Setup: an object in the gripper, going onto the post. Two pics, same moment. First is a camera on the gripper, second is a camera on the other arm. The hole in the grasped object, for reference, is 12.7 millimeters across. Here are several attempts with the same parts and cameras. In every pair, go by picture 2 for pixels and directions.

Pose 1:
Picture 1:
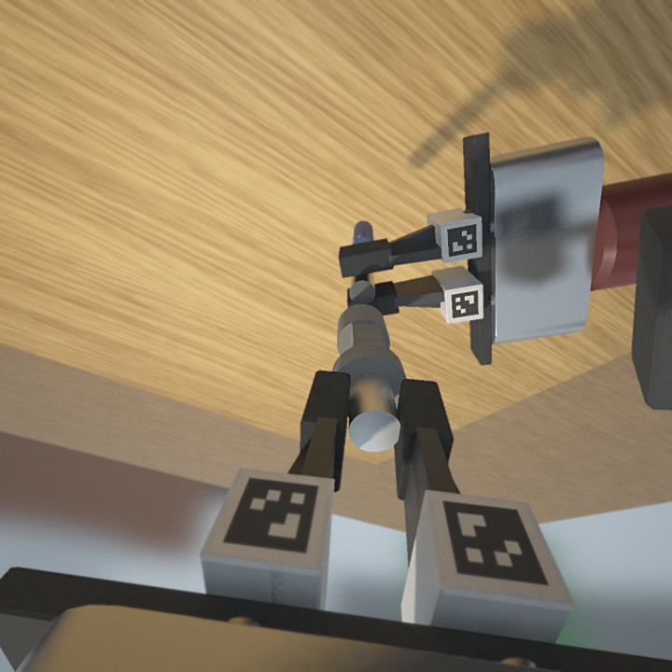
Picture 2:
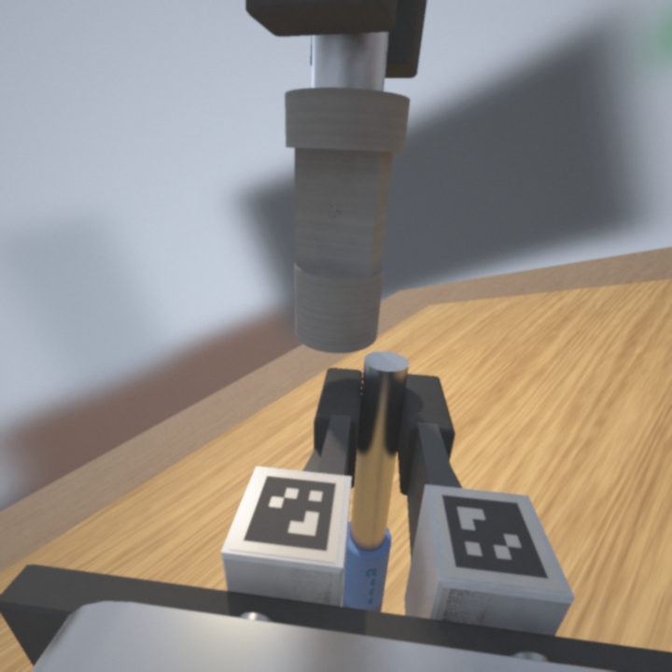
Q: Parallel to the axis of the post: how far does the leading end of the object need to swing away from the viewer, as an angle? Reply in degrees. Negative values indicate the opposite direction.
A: -4
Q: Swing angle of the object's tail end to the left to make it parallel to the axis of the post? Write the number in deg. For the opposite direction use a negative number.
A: 0

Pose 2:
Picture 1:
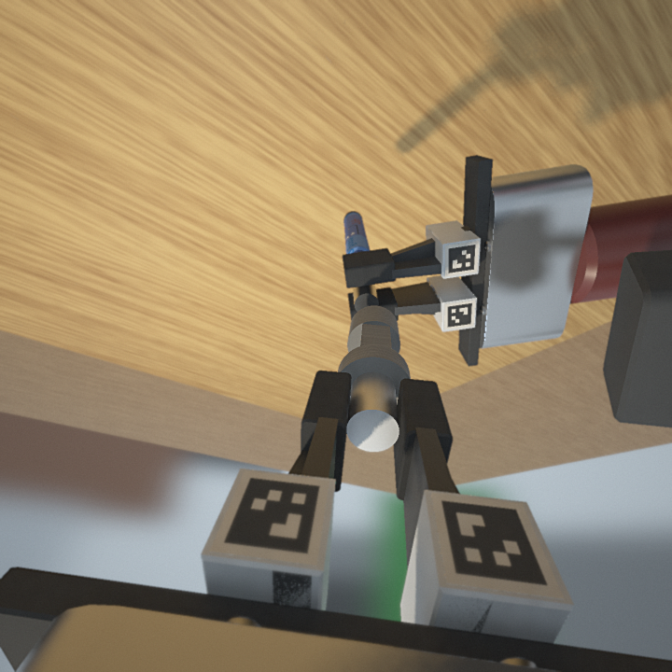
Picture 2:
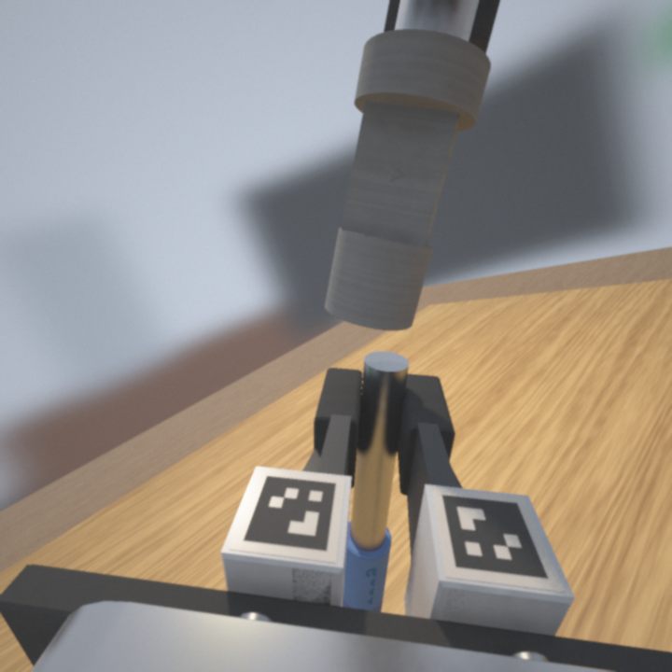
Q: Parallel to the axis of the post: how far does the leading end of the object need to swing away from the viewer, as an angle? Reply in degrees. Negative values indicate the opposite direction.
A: +5
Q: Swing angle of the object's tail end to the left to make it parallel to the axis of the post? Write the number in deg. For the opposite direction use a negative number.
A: +8

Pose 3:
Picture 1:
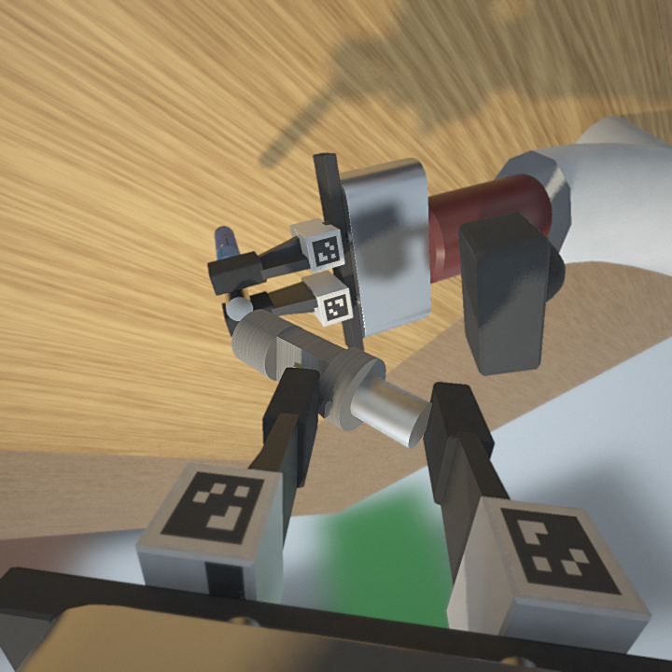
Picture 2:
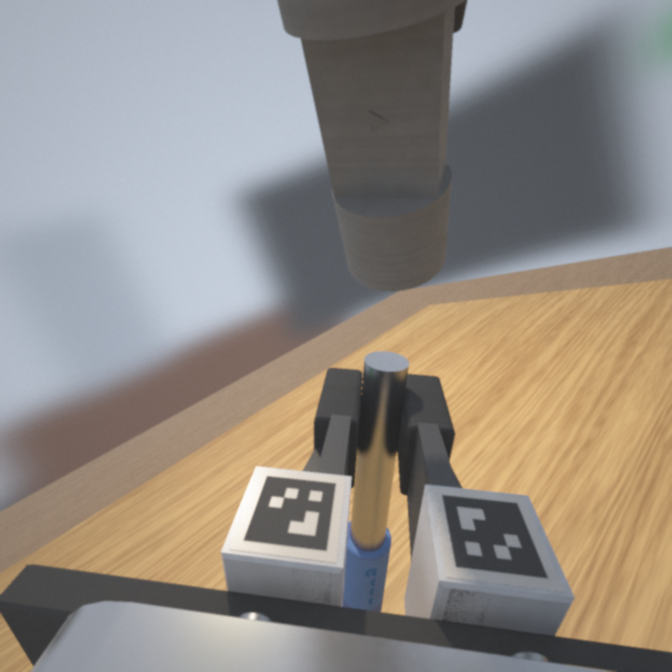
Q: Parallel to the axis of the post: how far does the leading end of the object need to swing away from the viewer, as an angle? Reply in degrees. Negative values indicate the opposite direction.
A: -33
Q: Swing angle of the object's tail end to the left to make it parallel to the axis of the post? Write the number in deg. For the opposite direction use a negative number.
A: -8

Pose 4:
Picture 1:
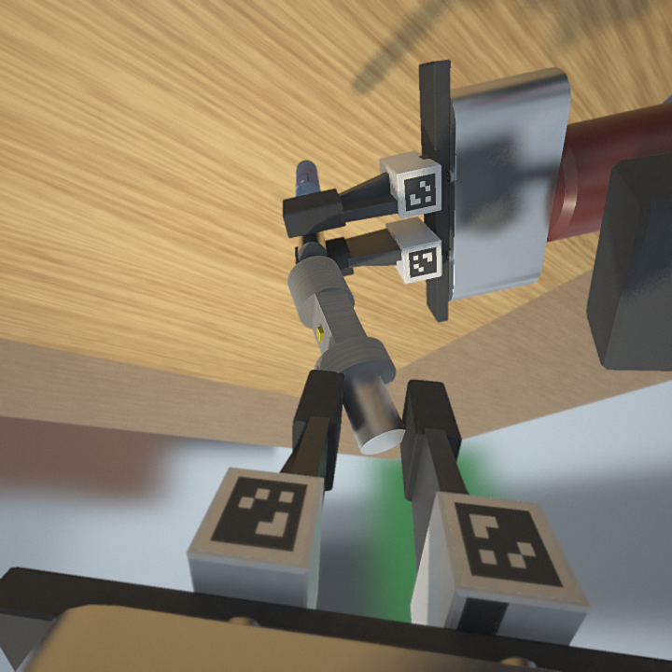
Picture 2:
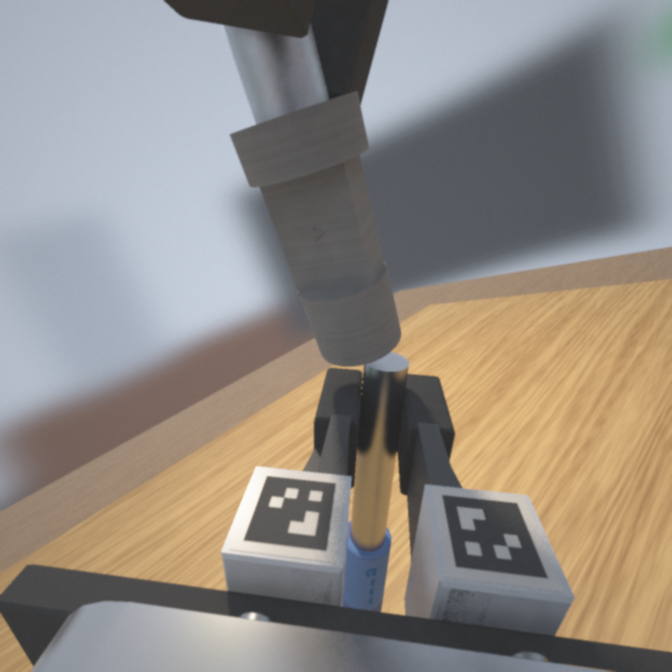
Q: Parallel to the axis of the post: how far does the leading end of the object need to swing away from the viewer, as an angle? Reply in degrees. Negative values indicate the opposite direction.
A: -12
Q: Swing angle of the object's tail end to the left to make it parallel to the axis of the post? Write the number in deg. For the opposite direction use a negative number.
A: -17

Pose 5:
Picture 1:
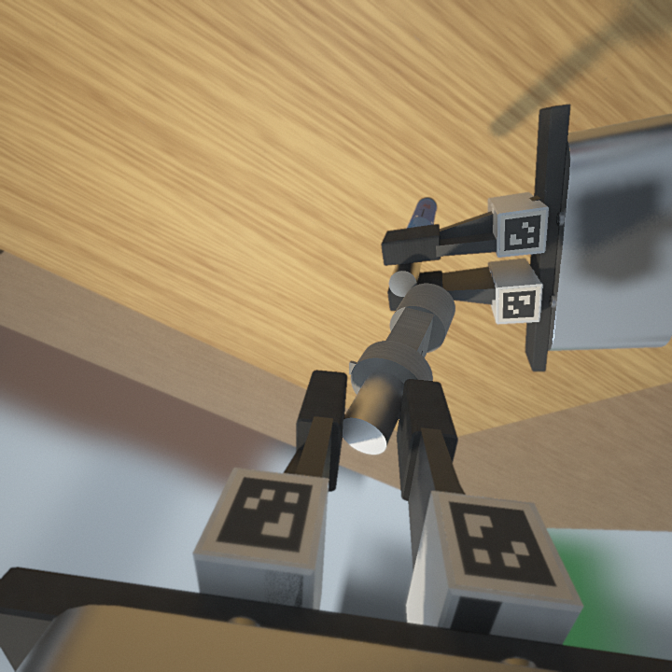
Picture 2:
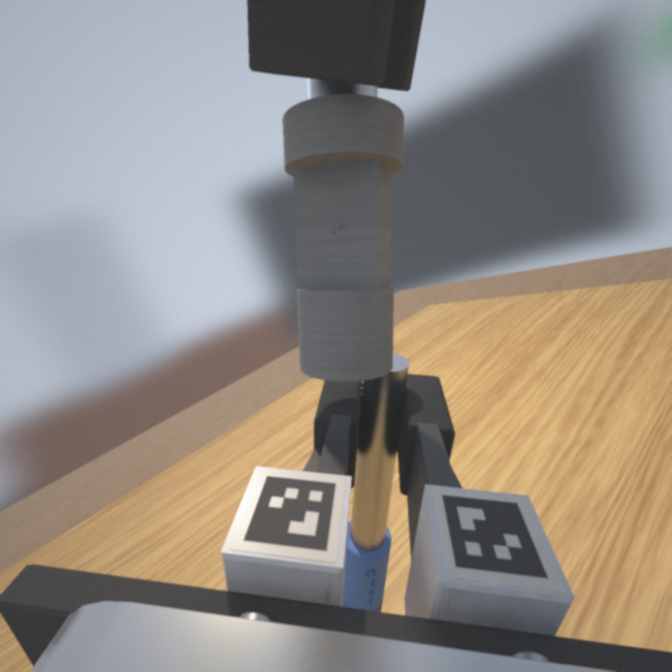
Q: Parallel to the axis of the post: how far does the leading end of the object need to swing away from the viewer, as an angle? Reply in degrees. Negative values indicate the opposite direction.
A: +12
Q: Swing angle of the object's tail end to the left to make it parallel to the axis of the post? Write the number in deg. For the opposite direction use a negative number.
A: -5
